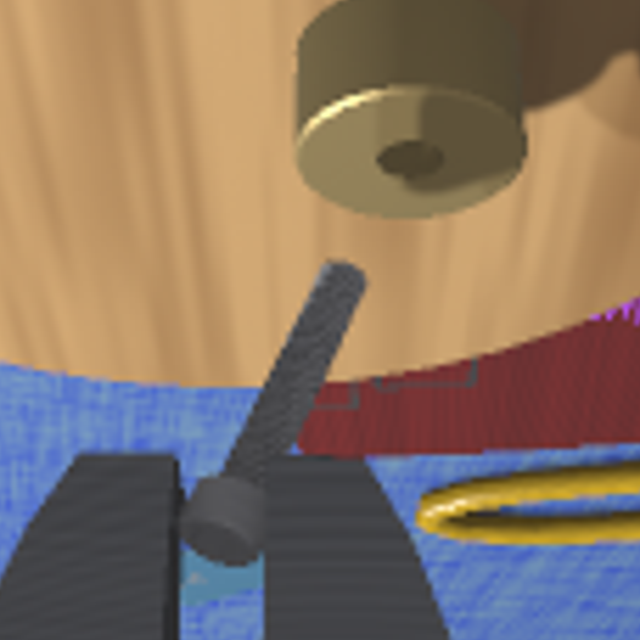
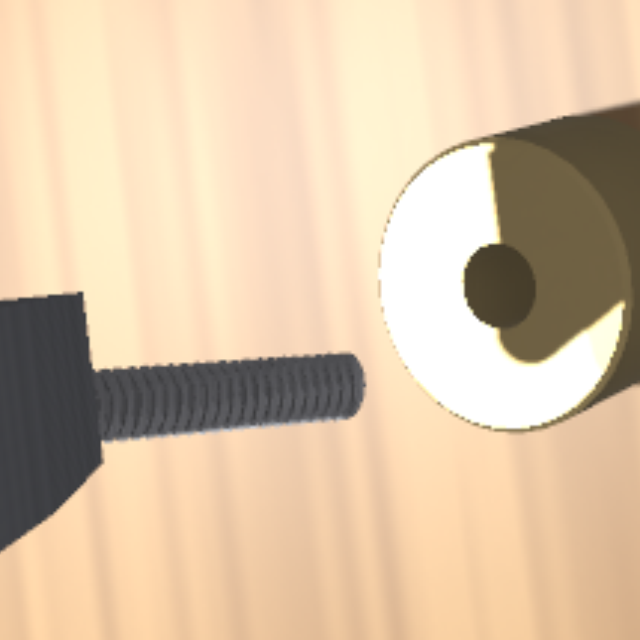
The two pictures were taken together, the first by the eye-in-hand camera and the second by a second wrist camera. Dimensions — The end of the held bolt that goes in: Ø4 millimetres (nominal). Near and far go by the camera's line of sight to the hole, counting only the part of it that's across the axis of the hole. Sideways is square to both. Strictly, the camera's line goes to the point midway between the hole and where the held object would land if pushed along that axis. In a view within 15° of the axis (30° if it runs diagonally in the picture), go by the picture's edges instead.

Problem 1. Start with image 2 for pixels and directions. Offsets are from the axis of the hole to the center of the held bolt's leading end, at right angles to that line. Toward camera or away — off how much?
6.1 mm away from the camera.
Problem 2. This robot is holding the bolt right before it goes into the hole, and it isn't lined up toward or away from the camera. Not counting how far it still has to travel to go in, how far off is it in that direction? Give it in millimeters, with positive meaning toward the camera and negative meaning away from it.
-6.1 mm
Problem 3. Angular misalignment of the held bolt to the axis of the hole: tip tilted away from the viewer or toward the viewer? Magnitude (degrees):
16° toward
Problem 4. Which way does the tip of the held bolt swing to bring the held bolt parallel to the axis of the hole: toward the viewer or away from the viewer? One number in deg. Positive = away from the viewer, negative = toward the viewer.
16
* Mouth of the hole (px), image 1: (411, 159)
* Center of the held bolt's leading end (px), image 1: (344, 276)
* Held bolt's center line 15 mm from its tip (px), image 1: (278, 416)
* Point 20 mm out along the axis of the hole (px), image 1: (418, 378)
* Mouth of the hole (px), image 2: (498, 286)
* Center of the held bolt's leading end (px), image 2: (348, 385)
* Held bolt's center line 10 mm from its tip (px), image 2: (191, 398)
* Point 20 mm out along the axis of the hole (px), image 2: (289, 365)
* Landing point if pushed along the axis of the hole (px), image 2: (435, 349)
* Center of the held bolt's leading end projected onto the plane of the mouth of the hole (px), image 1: (344, 185)
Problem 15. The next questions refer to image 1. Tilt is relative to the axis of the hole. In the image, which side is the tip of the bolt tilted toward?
Right
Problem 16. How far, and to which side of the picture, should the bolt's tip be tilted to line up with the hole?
18° to the left
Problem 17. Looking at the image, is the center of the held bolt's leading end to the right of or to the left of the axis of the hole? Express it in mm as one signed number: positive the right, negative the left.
-5.4
